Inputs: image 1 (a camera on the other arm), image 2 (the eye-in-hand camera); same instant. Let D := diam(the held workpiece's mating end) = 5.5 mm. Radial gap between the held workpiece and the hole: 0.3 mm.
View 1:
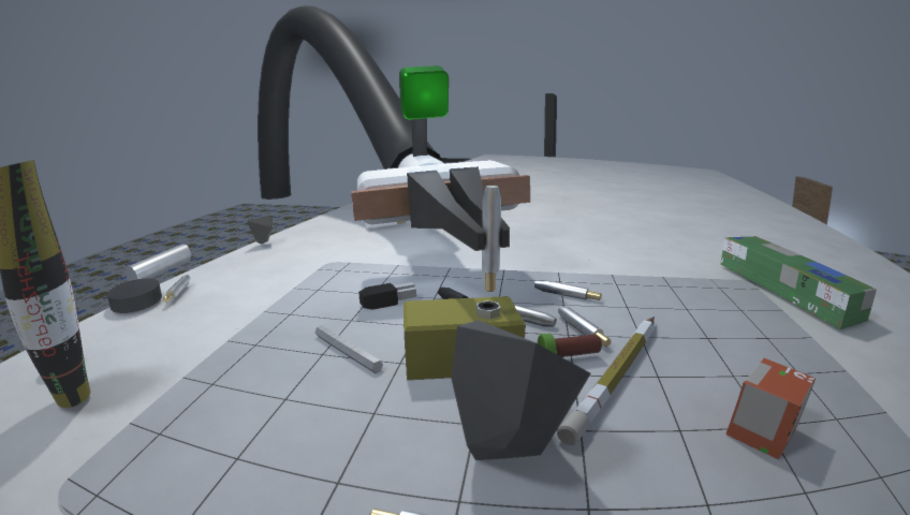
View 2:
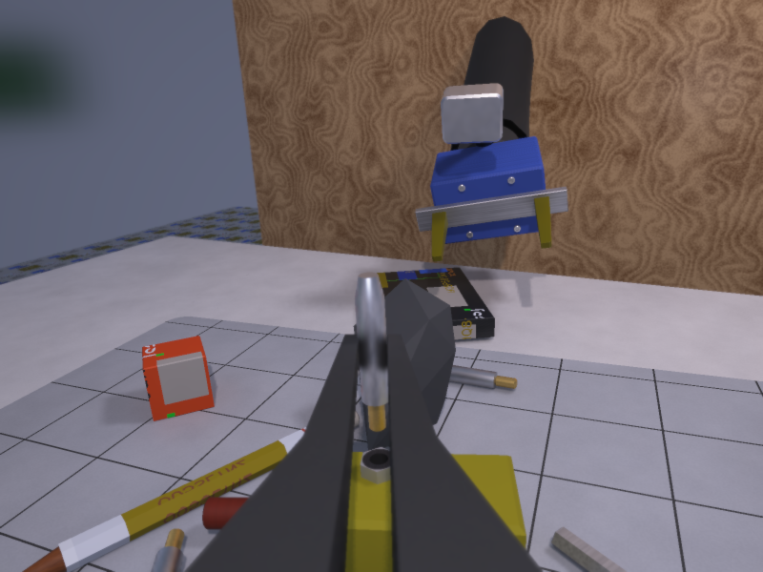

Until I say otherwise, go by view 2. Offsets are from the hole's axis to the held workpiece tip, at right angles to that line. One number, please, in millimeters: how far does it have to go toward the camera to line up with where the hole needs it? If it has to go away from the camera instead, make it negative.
+3 mm
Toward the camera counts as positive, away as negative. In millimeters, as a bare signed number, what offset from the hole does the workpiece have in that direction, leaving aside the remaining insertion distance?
-3
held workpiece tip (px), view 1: (490, 290)
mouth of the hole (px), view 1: (488, 305)
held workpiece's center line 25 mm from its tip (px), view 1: (491, 242)
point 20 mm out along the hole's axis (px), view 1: (489, 269)
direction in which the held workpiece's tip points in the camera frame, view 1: [0.00, 0.95, 0.30]
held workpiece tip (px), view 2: (377, 428)
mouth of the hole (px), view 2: (378, 458)
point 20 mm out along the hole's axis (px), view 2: (375, 405)
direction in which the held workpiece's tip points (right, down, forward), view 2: [0.05, 0.95, 0.32]
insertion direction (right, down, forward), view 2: [0.05, 0.95, 0.32]
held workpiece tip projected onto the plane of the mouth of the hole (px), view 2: (379, 453)
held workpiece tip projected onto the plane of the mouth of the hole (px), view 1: (489, 308)
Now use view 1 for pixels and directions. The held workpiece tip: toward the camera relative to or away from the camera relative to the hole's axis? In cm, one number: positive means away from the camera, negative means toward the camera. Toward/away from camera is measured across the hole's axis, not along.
-0.3
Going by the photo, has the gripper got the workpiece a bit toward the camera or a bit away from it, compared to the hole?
A bit toward the camera, 3 mm.
